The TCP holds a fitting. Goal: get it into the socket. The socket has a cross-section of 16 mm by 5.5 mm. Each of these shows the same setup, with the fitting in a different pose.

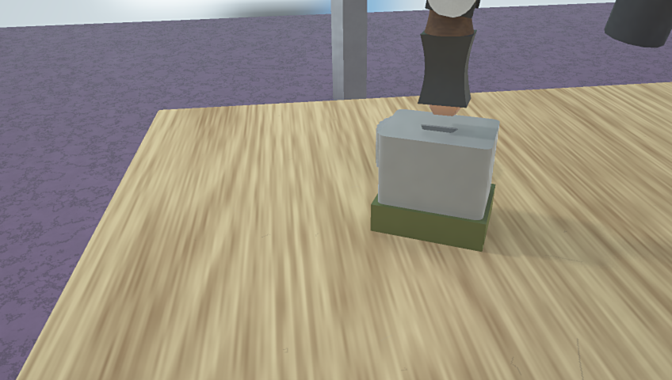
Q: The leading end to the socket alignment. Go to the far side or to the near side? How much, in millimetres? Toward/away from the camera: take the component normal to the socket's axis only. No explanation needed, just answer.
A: Far side, 0.1 mm
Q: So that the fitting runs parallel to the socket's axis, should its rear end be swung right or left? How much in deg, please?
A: Right, 1°
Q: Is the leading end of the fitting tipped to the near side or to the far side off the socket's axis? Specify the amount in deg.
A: Near side, 1°
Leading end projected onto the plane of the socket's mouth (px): [442, 128]

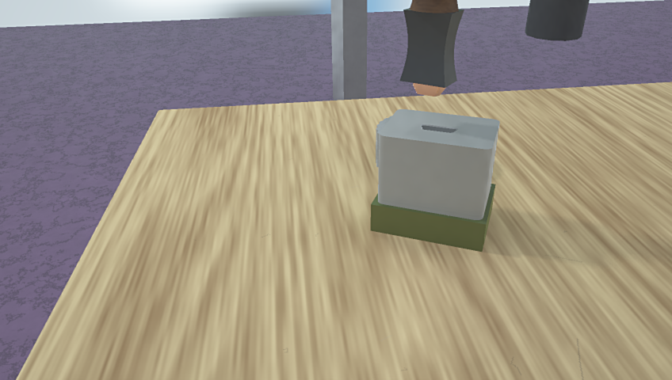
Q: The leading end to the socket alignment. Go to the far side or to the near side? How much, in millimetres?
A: Near side, 1.0 mm
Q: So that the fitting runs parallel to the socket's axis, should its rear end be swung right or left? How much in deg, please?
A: 0°
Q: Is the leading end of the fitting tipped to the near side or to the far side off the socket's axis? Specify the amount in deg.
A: Near side, 3°
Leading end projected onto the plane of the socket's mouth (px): [425, 127]

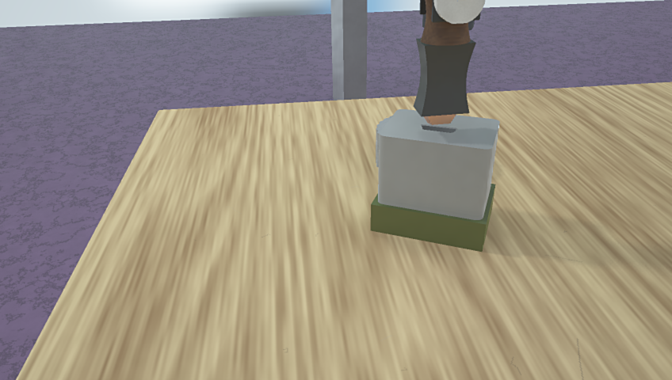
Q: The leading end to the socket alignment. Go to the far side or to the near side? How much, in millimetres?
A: Far side, 4.7 mm
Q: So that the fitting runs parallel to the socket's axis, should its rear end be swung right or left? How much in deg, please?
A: Right, 1°
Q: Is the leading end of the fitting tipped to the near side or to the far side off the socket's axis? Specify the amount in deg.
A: Near side, 1°
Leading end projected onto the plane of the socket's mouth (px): [439, 132]

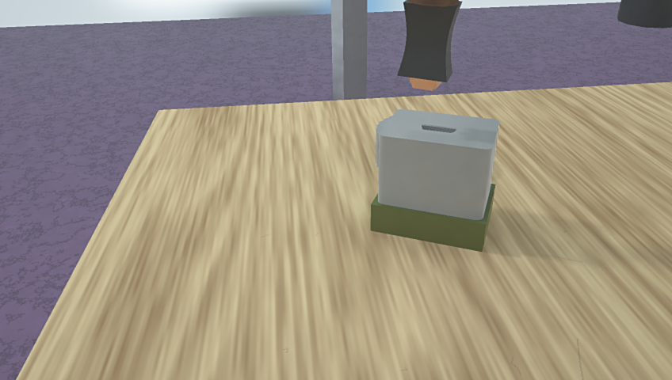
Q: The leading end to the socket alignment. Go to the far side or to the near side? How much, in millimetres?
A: Far side, 3.0 mm
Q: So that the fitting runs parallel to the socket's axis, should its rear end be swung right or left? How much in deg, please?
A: Left, 3°
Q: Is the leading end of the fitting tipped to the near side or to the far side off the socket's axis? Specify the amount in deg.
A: Far side, 1°
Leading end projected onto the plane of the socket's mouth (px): [420, 130]

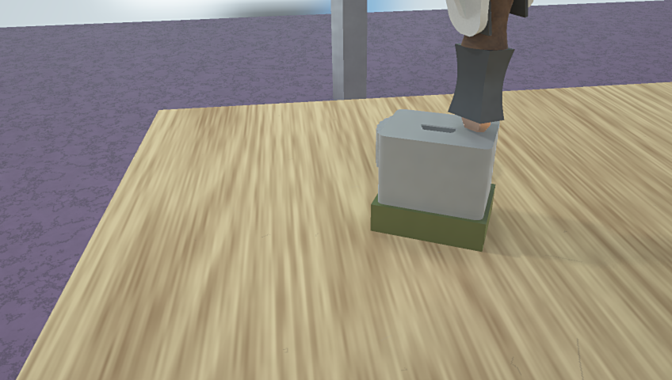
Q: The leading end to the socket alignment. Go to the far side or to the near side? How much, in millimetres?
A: Far side, 1.7 mm
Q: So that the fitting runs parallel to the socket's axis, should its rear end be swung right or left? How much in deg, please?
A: Left, 1°
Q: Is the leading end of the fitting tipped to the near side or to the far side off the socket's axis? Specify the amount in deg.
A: Near side, 6°
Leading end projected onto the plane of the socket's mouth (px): [473, 132]

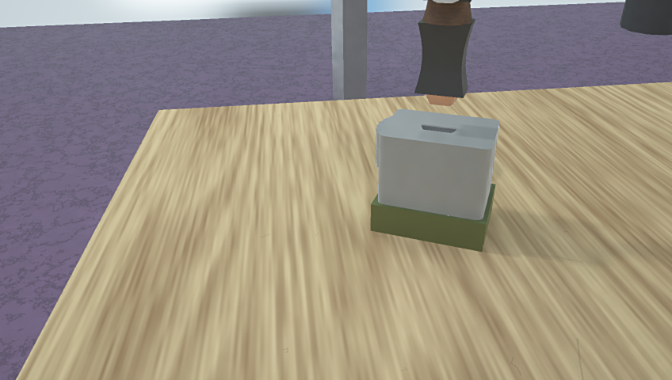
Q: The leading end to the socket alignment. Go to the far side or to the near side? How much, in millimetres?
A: 0.0 mm
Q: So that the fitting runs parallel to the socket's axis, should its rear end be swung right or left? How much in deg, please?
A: 0°
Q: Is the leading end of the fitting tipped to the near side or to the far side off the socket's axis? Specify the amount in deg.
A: 0°
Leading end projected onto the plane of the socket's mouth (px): [438, 128]

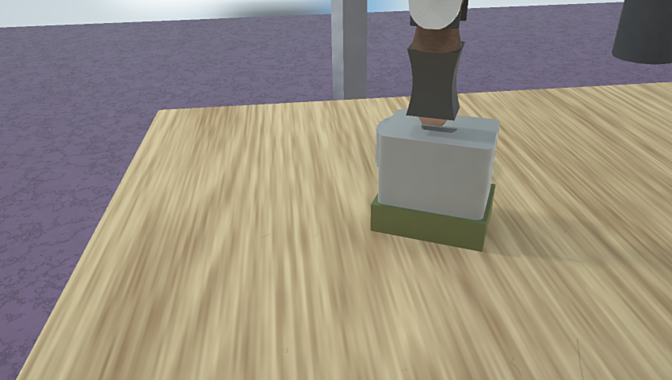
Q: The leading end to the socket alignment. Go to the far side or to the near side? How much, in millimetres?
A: Far side, 2.2 mm
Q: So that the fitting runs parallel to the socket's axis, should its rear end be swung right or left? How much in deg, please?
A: Right, 1°
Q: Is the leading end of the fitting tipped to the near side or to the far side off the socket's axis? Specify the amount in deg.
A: Far side, 5°
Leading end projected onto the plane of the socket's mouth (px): [431, 130]

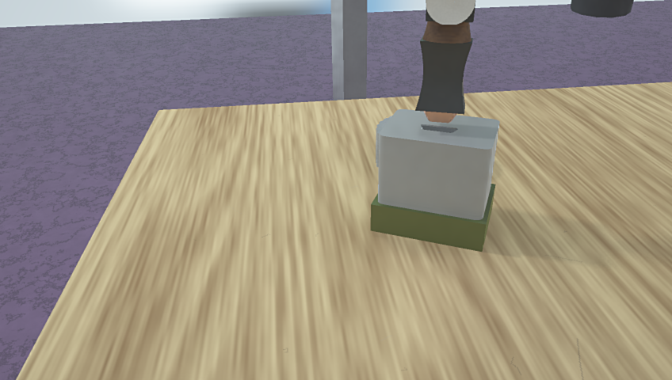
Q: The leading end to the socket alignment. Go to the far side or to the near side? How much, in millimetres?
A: Far side, 0.2 mm
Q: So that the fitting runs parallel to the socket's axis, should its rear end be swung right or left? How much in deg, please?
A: 0°
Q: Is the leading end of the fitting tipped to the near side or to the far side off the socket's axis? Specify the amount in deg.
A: Near side, 4°
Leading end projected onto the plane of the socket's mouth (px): [438, 128]
